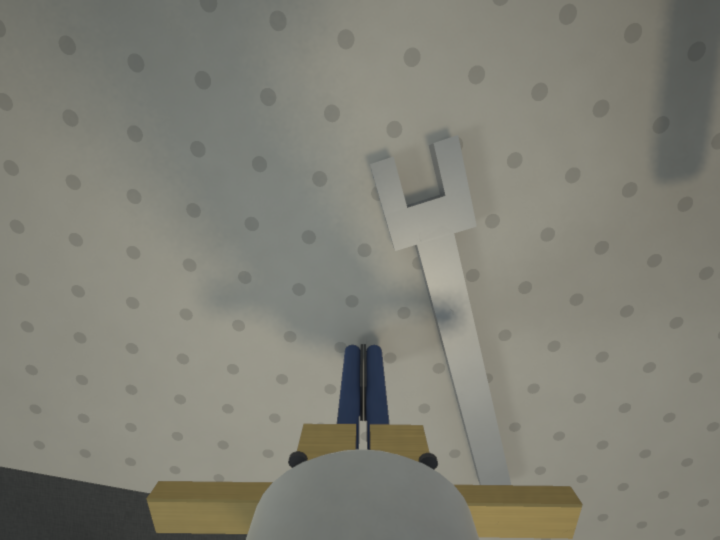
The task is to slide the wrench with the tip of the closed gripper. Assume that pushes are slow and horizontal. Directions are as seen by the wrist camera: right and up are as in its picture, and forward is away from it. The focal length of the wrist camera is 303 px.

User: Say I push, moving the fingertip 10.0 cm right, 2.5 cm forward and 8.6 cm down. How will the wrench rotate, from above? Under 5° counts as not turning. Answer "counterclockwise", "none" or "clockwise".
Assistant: counterclockwise

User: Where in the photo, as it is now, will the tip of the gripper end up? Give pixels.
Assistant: (527, 487)

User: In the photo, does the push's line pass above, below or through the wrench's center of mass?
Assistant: Below it
